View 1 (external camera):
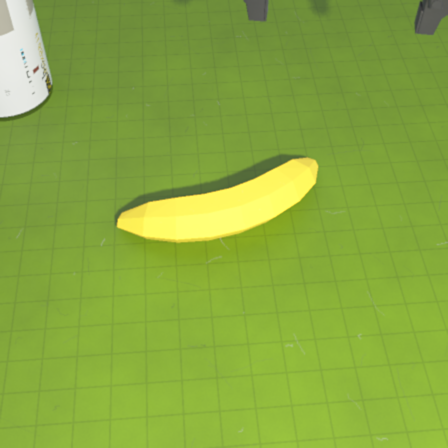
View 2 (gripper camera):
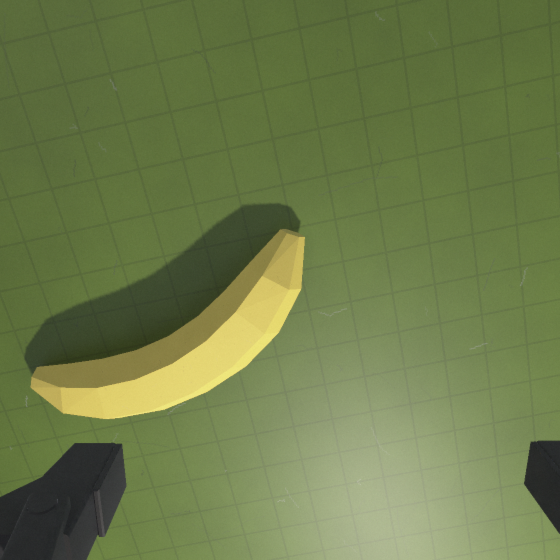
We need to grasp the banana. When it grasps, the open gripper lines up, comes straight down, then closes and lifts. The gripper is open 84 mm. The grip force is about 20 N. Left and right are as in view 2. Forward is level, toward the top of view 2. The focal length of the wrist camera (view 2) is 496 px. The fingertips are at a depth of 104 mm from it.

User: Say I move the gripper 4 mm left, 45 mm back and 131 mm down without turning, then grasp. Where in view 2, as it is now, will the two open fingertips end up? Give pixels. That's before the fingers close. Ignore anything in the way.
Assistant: [203, 373] and [375, 372]

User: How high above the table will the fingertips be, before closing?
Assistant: 14 mm

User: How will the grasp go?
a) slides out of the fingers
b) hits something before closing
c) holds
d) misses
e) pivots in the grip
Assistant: b
